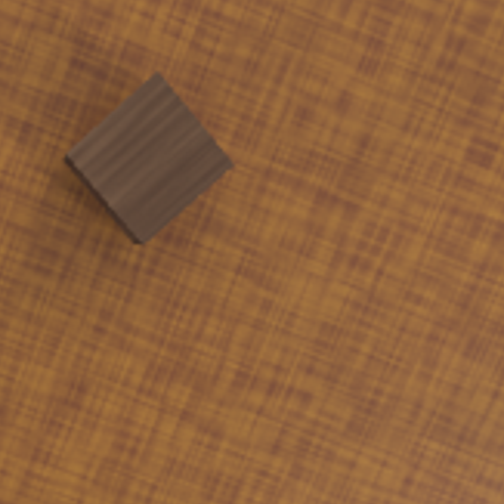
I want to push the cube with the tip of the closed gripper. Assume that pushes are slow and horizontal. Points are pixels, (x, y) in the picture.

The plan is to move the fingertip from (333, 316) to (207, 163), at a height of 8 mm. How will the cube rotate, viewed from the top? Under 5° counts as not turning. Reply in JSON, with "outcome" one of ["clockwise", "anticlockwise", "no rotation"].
{"outcome": "anticlockwise"}
